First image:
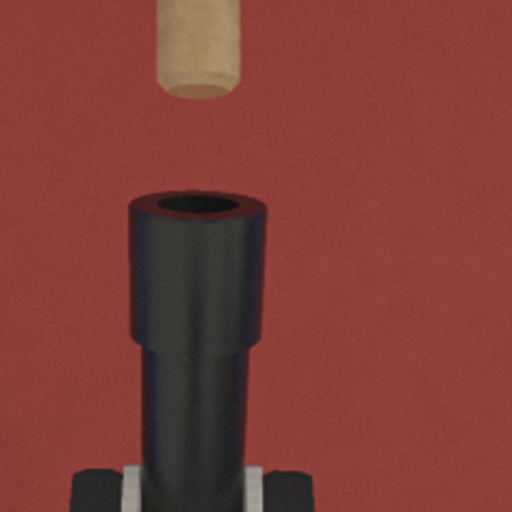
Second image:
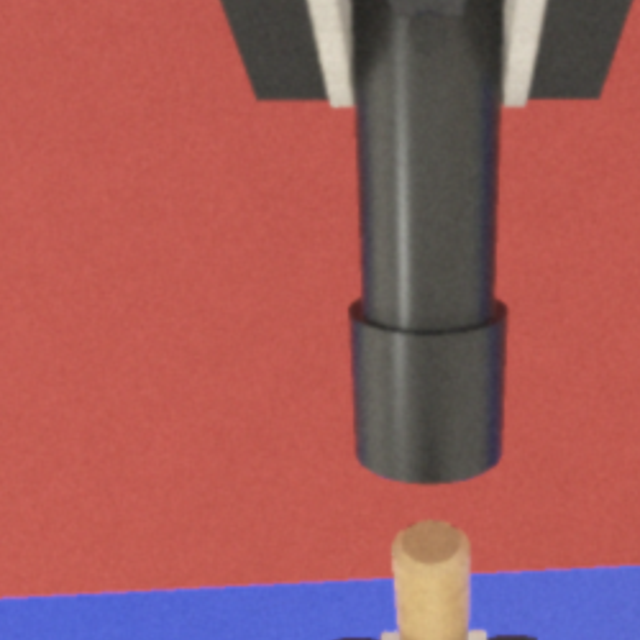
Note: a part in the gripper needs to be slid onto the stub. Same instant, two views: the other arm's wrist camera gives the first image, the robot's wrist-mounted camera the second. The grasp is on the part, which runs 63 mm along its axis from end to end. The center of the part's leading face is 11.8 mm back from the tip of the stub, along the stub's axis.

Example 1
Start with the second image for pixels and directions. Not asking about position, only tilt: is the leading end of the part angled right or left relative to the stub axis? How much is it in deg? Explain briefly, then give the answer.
Leading end at [428, 453]
30 mm back along its center line: [428, 142]
If it were straight, that would be at [421, 182]
The difference has a component of 8.3 px right
At about 11.69 px/mm, that's 8.3 / 11.69 = 0.7 mm
Its rear end leans asin(0.7 / 30) = 1° that way, so its leading end points left
=> left, 1°
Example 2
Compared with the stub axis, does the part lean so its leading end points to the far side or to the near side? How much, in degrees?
near side, 18°
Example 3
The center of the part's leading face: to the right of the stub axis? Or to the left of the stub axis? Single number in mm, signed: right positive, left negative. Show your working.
Leading end at [428, 453], stub at [430, 541]
Gap along the axis ≈ 11.8 mm
Pushed straight on, it lands at [431, 530]
Its miss has a component of 0.5 px right
Scale that way ≈ 8.83 px/mm
Offset = 0.5 / 8.83 = 0.1 mm
=> 0.1
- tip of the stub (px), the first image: [198, 91]
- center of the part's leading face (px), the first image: [198, 203]
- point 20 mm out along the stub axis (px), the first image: [198, 277]
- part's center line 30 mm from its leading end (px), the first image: [193, 445]
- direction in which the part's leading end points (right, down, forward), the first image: [0.02, -0.93, -0.37]
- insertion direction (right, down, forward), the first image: [0.00, -1.00, -0.06]
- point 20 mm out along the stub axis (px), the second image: [426, 403]
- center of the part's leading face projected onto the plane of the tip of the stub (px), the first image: [198, 95]
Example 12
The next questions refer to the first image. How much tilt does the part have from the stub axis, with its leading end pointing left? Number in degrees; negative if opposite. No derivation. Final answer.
-1
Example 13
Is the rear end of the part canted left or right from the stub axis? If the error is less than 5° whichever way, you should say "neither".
neither
